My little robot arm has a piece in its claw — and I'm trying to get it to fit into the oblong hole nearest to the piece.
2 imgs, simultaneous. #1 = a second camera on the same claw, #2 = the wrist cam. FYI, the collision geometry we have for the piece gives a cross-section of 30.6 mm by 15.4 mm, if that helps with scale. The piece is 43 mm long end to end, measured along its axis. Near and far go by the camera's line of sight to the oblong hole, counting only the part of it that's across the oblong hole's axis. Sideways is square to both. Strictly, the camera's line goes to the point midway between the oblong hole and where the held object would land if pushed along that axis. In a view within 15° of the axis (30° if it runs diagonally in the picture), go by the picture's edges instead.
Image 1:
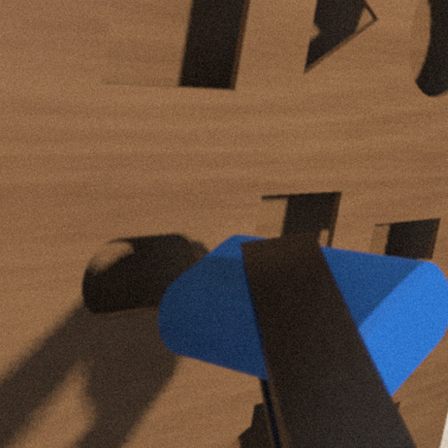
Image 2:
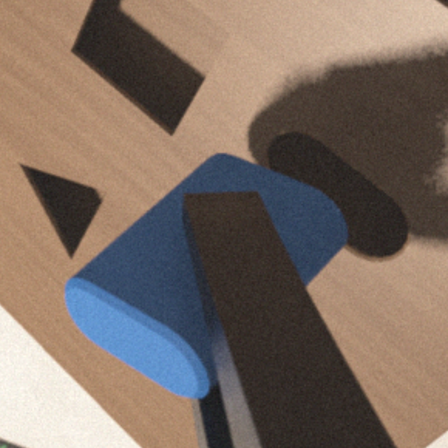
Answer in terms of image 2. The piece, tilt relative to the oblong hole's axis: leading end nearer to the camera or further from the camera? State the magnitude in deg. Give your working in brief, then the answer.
If it were straight, the piece would be seen about 42° from end-on
It's seen about 52° from end-on
Its rear end leans 52 - 42 = 10° further from the camera, so its leading end points nearer to the camera
Answer: nearer, 10°
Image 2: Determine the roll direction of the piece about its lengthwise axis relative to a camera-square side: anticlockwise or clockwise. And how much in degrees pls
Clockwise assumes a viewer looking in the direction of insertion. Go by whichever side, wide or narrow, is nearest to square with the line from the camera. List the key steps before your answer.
Across its leading end, its midline runs from (213,172) to (344,228)
Square to the camera, that would run from (221,145) to (332,253)
So it's rolled about 33° anticlockwise
Answer: anticlockwise, 33°
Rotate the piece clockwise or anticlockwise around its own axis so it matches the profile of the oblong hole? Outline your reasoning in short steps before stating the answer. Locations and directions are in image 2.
Across its leading end, its midline runs from (213,172) to (344,228)
Matched to the oblong hole, that would run from (217,150) to (336,249)
So it's rolled about 25° anticlockwise
Answer: clockwise
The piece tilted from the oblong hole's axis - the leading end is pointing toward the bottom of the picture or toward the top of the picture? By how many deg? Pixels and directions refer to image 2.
up, 1°
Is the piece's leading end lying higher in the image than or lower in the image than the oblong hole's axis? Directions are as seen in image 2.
higher
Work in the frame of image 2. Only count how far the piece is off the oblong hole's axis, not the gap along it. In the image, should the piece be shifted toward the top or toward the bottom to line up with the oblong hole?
Toward the bottom
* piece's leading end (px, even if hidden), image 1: (207,292)
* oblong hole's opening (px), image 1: (142,275)
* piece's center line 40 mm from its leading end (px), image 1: (393,331)
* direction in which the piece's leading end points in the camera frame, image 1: [-0.64, -0.05, 0.76]
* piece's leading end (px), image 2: (275,198)
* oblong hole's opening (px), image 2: (332,195)
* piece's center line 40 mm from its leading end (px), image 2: (137,331)
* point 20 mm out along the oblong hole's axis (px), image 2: (280,246)
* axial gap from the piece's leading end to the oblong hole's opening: 11.4 mm
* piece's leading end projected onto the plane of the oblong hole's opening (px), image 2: (305,172)
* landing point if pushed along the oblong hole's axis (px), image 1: (165,273)
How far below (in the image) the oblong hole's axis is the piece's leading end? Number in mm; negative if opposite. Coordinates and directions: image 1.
-2.2
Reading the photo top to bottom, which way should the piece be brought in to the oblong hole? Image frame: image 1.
Toward the bottom
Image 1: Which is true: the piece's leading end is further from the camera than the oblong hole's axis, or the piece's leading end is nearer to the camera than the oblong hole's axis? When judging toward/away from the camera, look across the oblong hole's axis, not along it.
further
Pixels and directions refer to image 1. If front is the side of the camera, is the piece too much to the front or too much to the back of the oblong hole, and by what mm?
Too much to the back, 6.3 mm.
